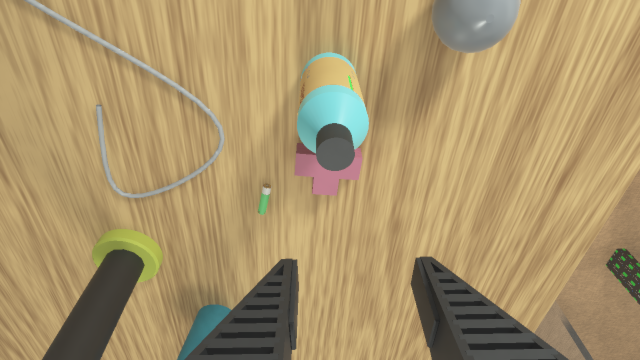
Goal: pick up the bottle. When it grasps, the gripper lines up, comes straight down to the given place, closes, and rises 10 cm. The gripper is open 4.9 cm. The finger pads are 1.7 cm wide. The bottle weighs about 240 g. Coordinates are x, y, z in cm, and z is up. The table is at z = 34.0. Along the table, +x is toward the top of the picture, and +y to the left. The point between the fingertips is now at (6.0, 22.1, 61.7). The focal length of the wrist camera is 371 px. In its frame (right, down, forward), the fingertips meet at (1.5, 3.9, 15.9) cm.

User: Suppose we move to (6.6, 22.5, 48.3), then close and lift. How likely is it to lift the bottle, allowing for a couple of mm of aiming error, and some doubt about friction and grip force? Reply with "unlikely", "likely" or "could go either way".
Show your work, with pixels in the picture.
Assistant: Open fingertips: (299, 122) and (367, 121)
Their height above the table: 14.3 cm
Way in: clear.
The fingers overlap it by 1.1 cm from their tips.
They meet a corner or a slope.
That's too steep for friction to hold.
Answer: unlikely

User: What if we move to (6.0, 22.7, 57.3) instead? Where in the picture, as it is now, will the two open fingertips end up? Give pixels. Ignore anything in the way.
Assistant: (288, 208) and (381, 206)

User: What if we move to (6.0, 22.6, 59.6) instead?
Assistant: (288, 238) and (392, 237)
